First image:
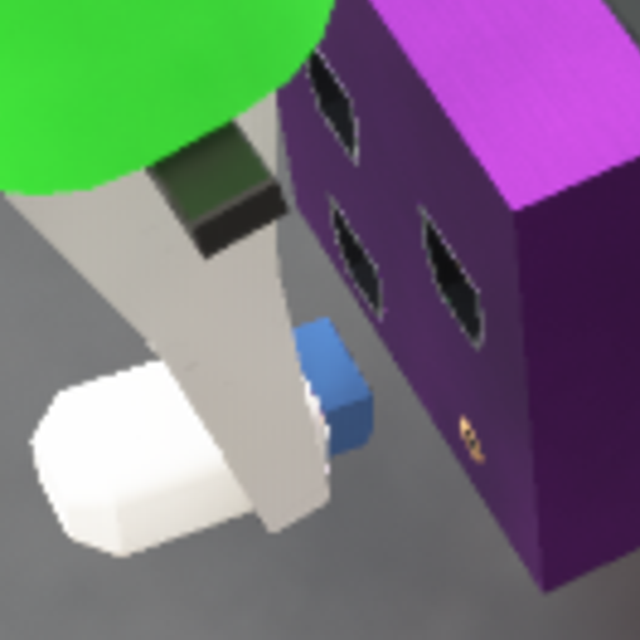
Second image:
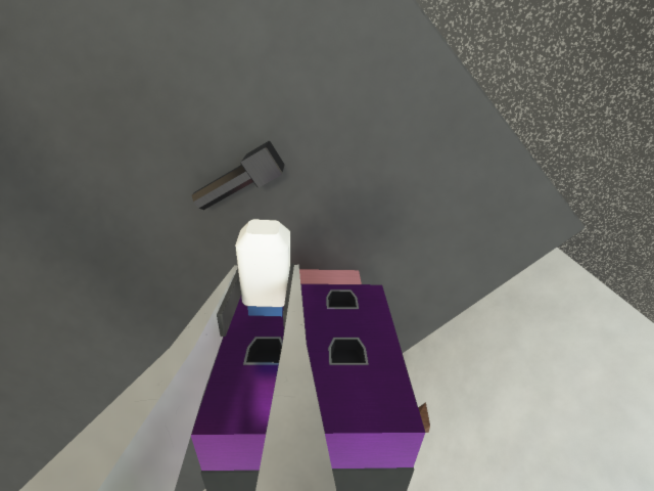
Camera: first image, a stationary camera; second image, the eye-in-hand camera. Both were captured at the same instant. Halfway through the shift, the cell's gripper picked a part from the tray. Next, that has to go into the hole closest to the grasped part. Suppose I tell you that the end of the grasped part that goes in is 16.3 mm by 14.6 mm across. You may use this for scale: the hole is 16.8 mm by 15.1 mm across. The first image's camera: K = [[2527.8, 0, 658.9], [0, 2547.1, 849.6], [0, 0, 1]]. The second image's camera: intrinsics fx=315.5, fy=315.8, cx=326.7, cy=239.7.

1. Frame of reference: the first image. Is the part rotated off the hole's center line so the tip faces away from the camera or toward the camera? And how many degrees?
Away, 4°

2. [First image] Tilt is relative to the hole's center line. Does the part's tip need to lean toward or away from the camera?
It needs to lean toward the camera.

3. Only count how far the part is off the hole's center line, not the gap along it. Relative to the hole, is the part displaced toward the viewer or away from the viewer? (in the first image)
Away from the viewer

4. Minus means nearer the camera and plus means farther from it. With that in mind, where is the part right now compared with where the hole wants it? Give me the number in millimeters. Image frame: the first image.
+10.4 mm

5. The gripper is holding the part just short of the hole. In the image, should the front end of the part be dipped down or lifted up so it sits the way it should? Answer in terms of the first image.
up

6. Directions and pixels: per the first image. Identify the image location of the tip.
(351, 387)

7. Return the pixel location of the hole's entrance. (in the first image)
(453, 284)

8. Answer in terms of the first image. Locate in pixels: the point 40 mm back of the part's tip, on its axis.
(103, 471)

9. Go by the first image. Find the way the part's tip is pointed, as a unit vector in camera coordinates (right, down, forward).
[0.88, -0.36, 0.30]

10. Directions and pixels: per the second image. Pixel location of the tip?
(267, 304)

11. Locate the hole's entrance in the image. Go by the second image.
(265, 350)

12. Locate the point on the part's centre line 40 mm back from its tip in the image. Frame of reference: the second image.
(264, 242)

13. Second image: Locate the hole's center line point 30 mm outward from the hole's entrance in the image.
(262, 304)

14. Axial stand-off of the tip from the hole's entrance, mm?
18.6 mm

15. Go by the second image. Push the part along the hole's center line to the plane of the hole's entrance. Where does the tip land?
(269, 331)

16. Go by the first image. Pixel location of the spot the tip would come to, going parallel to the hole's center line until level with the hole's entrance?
(459, 337)

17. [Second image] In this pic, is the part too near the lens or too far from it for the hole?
Too far
